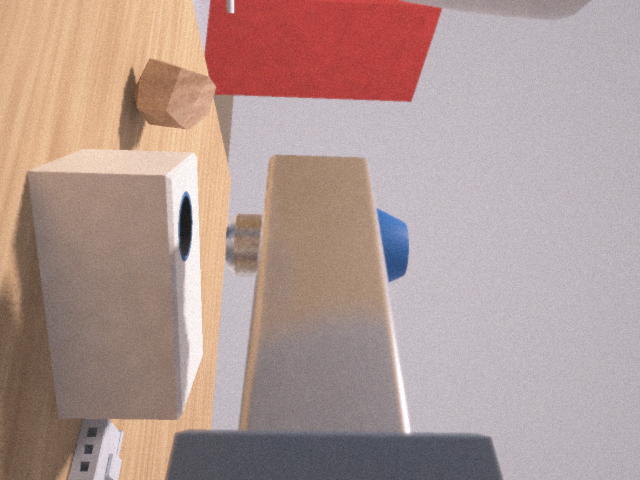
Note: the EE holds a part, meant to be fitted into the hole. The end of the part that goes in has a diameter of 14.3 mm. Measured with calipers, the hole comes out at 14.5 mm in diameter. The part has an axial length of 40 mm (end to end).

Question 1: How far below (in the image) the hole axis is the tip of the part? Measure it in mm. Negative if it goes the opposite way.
4.0

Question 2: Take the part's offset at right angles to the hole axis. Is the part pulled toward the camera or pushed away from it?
pulled

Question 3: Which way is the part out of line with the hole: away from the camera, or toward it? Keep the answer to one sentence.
It is out of line toward the camera.
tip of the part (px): [228, 244]
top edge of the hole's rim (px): [186, 195]
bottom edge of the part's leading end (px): [227, 266]
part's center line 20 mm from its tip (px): [315, 246]
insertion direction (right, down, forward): [-1.00, -0.03, -0.04]
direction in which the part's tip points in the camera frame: [-1.00, -0.03, -0.04]
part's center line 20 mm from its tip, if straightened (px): [315, 246]
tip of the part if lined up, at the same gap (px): [231, 227]
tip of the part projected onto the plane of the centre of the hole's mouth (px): [181, 243]
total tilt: 0°
